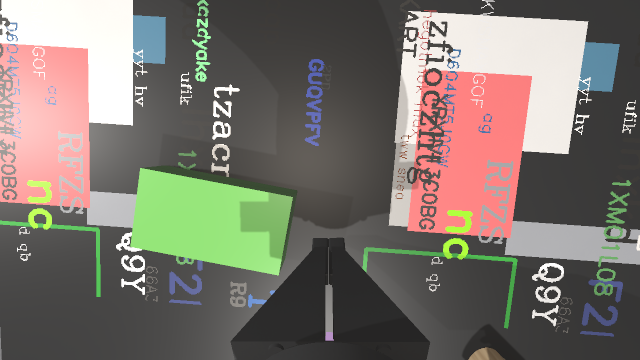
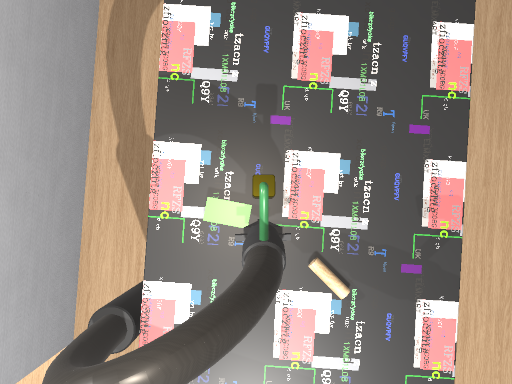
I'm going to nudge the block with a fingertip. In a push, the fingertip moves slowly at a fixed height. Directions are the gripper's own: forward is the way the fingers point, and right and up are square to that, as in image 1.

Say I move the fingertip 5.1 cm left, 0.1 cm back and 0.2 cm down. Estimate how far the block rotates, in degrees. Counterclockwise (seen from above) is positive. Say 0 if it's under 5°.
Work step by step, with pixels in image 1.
The push goes from (328, 242) to (243, 245).
In image 1, it goes mostly left.
The center of mass is at (218, 217).
The push's line passes below the center of mass.
Pushing left, below the center of mass, turns it clockwise.
Answer: -20

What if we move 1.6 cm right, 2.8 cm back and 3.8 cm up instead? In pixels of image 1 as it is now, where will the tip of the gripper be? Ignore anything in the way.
(364, 212)

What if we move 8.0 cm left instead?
(194, 243)

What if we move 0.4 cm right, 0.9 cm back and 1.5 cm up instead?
(336, 229)

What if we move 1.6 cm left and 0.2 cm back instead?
(300, 245)
